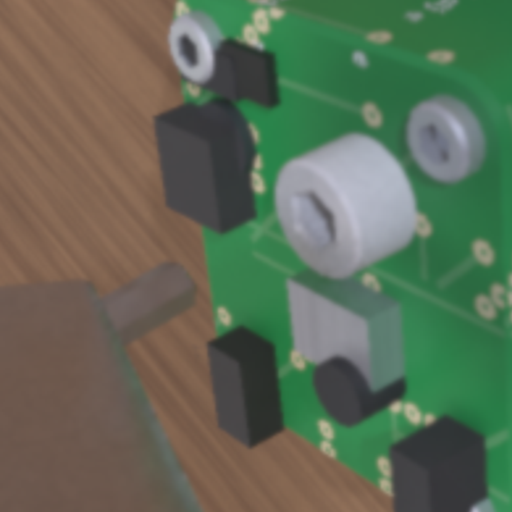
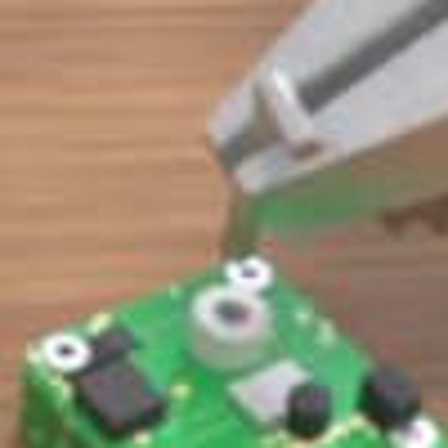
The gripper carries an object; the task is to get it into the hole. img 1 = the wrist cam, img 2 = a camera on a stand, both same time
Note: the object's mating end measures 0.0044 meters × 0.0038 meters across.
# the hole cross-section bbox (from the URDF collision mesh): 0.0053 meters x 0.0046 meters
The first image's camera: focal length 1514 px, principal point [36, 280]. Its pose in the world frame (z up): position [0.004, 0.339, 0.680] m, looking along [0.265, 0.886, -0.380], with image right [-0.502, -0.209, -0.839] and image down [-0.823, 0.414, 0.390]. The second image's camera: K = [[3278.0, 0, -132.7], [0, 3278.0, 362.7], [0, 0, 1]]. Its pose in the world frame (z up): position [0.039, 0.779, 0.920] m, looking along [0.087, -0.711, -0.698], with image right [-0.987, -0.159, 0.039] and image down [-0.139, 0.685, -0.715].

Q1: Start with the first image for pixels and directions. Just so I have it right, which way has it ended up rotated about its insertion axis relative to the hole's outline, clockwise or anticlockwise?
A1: Clockwise

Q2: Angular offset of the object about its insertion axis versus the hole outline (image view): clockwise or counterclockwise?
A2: clockwise

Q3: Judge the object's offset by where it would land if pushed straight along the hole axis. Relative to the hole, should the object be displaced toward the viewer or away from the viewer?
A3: Toward the viewer

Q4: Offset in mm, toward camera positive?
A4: -2.5 mm

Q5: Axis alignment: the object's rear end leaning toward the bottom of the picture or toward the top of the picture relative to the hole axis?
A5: Down

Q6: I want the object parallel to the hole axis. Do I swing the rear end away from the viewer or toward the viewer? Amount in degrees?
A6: 3° toward
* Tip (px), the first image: [182, 281]
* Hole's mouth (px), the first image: [313, 221]
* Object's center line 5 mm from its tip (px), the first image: [134, 309]
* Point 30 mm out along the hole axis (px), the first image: [9, 369]
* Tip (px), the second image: [234, 256]
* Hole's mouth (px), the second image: [232, 310]
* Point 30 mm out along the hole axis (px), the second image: [258, 145]
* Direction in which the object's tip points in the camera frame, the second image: [-0.08, 0.66, 0.74]
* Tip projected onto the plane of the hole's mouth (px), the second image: [224, 321]
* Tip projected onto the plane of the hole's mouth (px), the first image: [298, 225]
